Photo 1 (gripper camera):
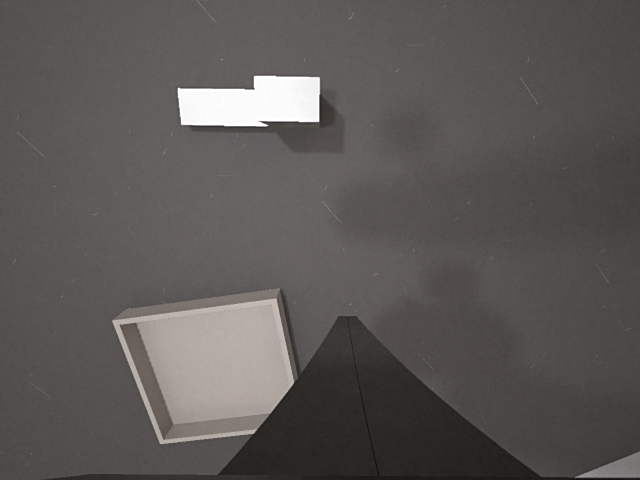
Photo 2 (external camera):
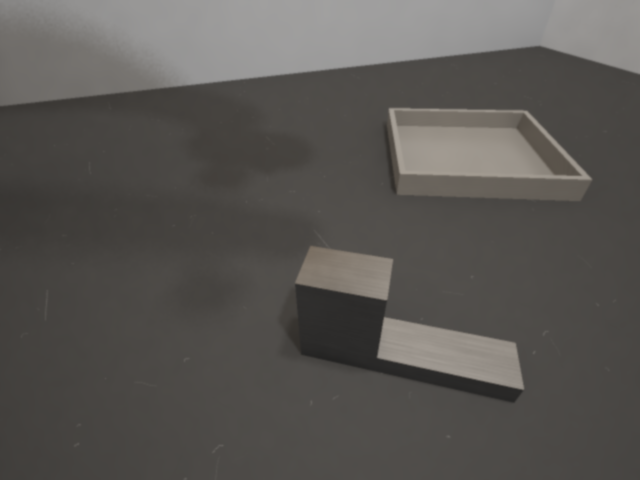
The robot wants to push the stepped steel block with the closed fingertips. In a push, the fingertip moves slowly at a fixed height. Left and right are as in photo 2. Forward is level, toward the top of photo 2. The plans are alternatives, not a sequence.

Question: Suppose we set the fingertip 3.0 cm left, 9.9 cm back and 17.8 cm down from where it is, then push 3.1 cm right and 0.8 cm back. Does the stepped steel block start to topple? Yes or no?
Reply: No

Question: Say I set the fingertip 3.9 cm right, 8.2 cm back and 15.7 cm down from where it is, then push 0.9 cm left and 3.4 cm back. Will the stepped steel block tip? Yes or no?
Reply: Yes

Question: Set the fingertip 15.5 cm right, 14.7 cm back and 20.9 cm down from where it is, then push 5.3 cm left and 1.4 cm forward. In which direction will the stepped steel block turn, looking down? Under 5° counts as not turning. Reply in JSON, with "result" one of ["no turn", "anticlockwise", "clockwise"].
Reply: {"result": "no turn"}

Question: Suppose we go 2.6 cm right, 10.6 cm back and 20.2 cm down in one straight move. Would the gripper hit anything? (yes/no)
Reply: yes

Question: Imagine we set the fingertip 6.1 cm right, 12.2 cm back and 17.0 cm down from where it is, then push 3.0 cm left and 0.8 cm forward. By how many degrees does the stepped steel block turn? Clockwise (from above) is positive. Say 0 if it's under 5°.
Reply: 0
